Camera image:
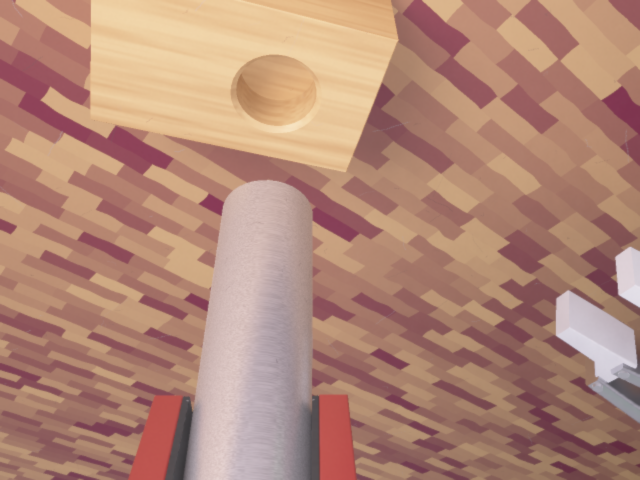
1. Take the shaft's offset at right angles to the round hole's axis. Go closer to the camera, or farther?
Closer.
